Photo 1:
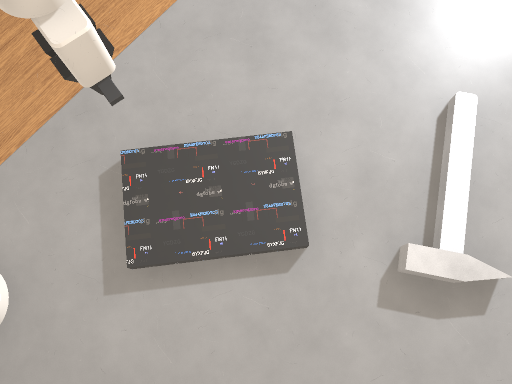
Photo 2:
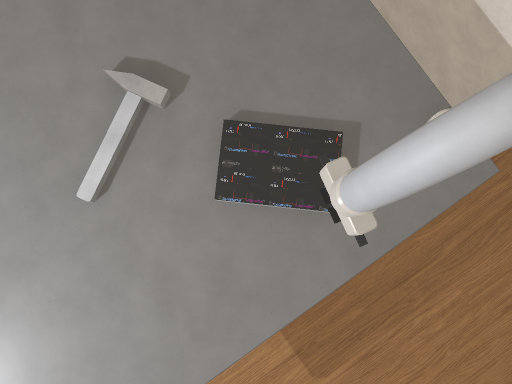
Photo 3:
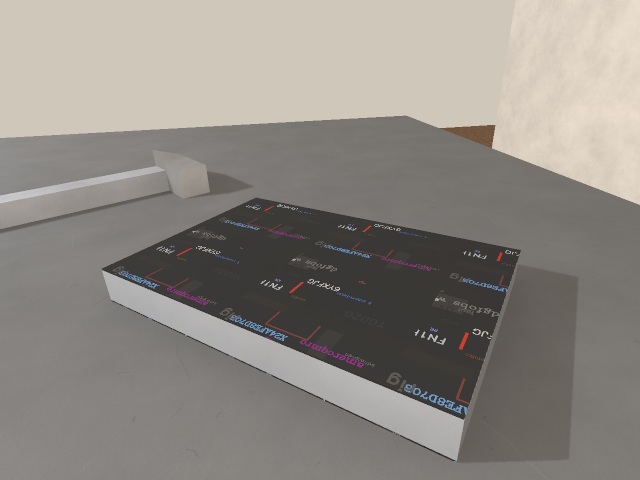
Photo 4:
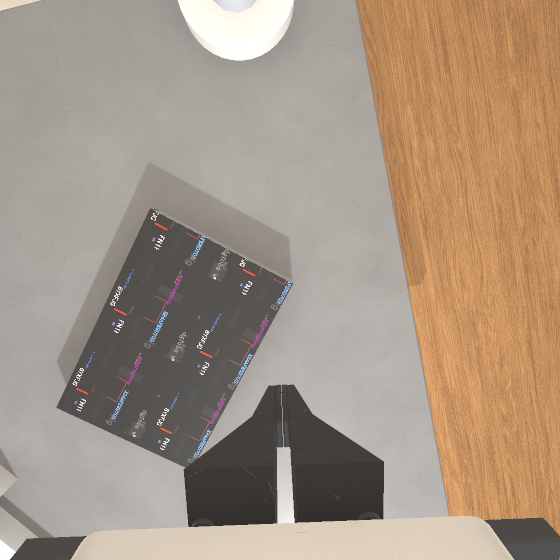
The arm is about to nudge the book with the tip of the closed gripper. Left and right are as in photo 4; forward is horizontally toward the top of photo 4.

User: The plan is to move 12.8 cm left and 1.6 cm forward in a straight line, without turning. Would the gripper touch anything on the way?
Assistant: No
